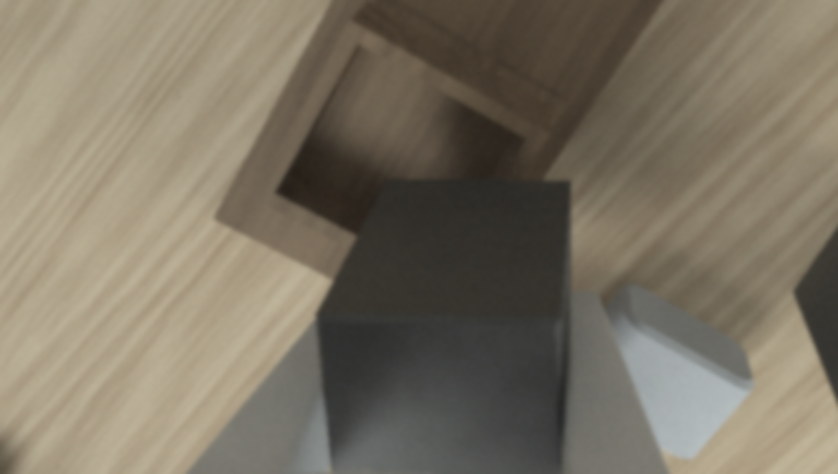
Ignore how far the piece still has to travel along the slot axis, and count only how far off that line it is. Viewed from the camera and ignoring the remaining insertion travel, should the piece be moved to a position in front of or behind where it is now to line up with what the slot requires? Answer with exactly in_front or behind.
in_front
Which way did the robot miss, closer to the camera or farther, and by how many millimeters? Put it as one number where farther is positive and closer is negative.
+12.6 mm
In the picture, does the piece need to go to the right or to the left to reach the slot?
It needs to go to the left.
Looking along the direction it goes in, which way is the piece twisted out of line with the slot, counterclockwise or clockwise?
It's twisted 32° counterclockwise out of line.
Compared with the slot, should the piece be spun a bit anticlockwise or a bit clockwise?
clockwise
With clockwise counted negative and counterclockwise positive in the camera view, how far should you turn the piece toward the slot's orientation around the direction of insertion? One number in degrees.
-32°
